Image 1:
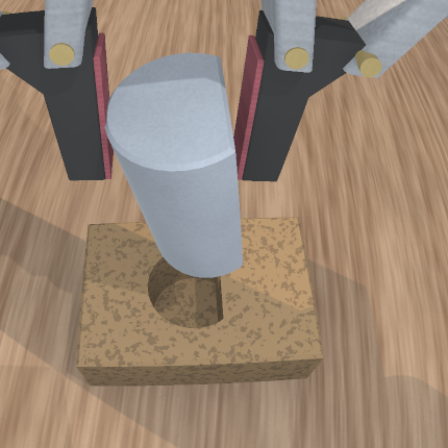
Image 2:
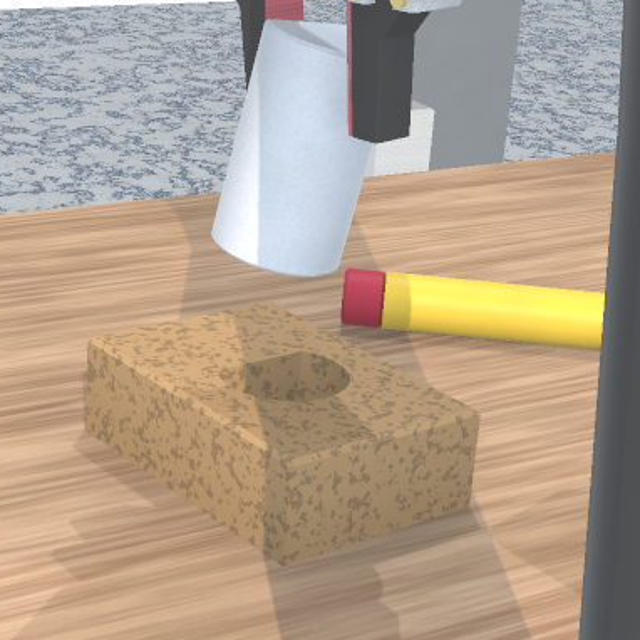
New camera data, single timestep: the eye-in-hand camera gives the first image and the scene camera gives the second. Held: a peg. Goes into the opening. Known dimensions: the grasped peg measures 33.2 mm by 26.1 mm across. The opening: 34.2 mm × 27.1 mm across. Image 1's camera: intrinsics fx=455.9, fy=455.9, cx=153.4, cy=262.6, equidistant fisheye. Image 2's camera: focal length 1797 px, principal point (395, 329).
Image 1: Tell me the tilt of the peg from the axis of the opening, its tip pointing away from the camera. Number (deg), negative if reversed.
8
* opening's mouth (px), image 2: (283, 373)
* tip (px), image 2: (274, 250)
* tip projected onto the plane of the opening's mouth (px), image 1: (205, 279)
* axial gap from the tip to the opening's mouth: 32.6 mm

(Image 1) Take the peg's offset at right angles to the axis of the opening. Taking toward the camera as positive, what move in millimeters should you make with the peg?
2.8 mm

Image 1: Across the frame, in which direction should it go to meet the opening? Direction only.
left

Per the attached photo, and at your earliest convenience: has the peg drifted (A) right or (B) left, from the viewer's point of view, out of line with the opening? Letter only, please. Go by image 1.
A

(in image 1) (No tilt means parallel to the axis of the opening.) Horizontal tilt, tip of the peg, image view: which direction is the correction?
Left
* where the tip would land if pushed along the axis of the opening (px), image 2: (265, 369)

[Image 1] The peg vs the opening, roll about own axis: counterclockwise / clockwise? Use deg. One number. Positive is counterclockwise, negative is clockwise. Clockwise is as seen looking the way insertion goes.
0
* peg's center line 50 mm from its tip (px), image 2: (325, 61)
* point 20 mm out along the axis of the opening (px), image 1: (194, 257)
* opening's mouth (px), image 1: (194, 285)
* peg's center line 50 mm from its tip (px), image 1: (186, 124)
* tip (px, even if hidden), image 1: (208, 228)
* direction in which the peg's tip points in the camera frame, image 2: [-0.27, 0.89, 0.36]
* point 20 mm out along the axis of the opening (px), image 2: (289, 301)
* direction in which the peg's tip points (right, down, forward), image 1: [0.20, 0.39, 0.90]
